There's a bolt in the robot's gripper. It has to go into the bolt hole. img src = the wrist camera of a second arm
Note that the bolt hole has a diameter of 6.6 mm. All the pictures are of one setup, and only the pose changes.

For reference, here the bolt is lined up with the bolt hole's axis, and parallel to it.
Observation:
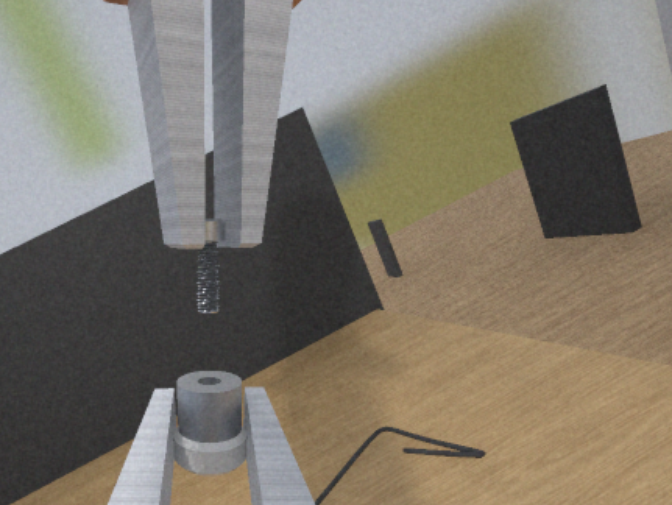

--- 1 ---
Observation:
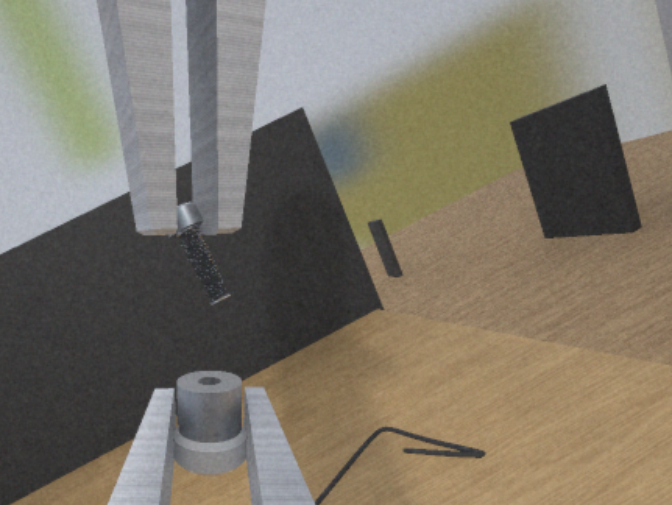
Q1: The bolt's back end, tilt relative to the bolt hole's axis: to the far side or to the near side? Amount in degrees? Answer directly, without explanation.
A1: far side, 8°

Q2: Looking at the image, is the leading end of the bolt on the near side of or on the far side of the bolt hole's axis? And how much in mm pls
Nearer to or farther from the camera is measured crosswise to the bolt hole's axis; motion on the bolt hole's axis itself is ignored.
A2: near side, 10.1 mm
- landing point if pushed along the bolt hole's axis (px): (221, 394)

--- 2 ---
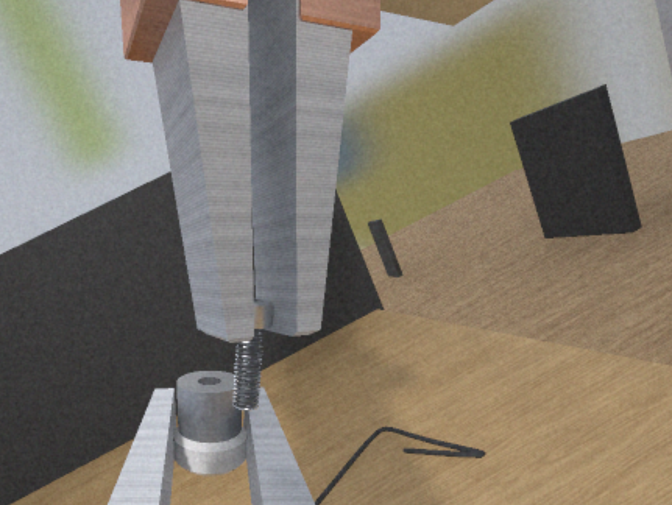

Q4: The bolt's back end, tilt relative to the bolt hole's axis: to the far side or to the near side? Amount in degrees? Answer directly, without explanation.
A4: far side, 2°

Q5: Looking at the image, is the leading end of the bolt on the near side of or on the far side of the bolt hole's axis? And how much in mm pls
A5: near side, 22.5 mm
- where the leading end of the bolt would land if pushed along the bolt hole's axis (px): (245, 415)

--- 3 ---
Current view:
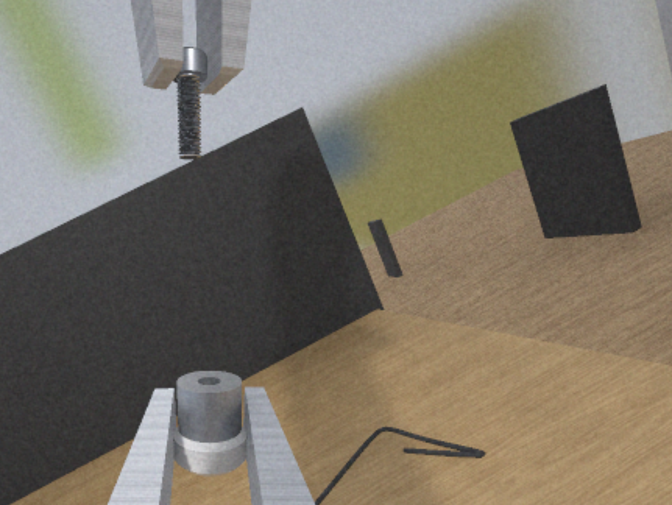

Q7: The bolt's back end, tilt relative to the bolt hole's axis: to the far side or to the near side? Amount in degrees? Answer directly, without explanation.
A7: 0°

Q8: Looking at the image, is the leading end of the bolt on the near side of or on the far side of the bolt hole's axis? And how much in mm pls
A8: far side, 3.6 mm
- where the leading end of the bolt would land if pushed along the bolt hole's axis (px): (194, 376)

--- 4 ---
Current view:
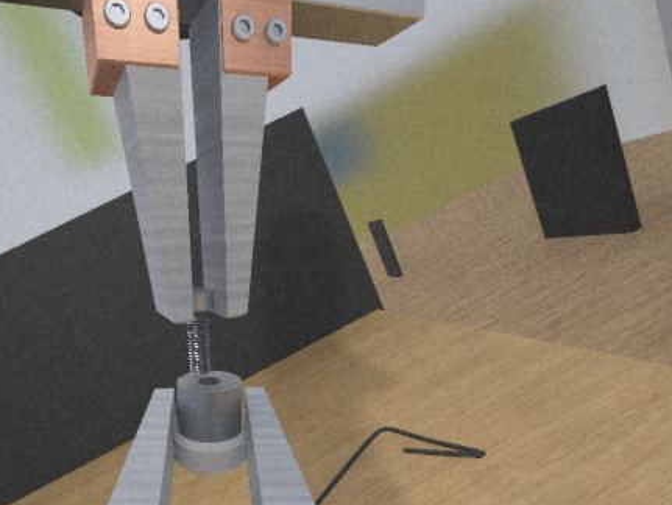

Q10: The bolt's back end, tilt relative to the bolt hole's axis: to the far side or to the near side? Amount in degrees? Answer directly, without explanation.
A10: near side, 1°

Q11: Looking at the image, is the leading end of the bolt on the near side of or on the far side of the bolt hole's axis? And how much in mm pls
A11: far side, 3.0 mm
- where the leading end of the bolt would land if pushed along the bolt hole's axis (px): (200, 377)

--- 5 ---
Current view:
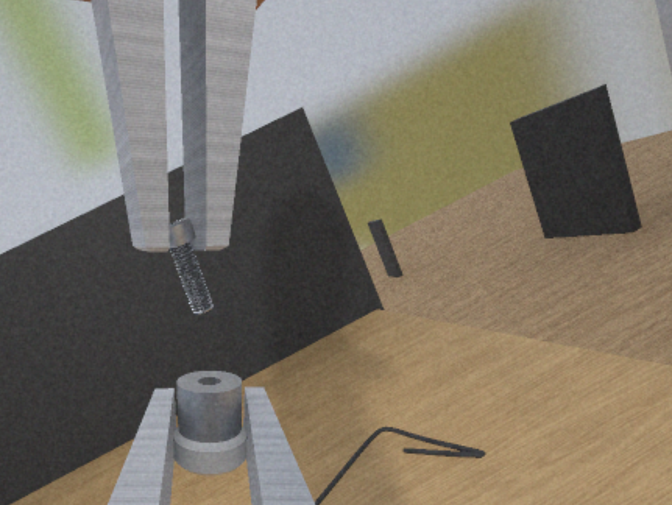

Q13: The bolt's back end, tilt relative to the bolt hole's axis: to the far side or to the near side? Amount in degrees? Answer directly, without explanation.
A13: near side, 6°

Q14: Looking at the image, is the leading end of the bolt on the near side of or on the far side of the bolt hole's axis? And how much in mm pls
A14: near side, 0.6 mm
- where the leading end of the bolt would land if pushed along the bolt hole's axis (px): (204, 381)

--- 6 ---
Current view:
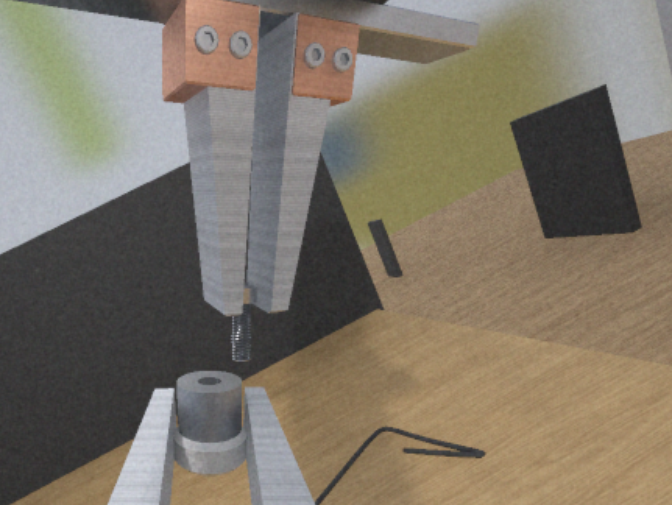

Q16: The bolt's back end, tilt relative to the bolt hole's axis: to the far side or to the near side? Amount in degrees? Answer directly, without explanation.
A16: 0°

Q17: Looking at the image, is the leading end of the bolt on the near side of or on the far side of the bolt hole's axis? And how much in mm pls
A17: far side, 17.3 mm
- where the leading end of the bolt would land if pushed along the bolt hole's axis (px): (241, 362)
